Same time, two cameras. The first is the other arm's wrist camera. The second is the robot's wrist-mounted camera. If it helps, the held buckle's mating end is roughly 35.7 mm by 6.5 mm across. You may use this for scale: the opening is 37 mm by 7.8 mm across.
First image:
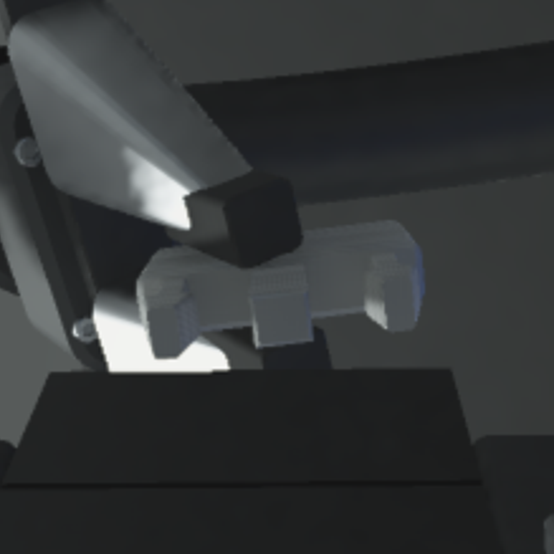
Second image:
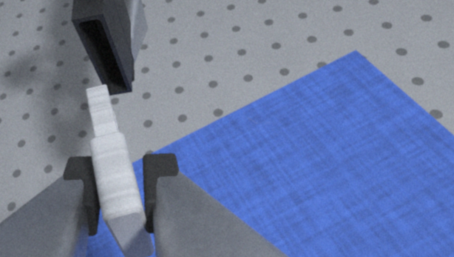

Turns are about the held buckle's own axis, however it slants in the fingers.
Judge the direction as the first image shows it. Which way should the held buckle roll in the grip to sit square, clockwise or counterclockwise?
counterclockwise
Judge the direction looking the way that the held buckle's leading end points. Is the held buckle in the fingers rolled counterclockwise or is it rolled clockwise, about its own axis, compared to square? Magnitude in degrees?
6 degrees counterclockwise
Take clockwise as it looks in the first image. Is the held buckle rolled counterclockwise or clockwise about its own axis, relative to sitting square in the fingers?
clockwise
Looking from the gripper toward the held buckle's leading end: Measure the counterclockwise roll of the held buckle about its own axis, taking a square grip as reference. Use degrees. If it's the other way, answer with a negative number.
6
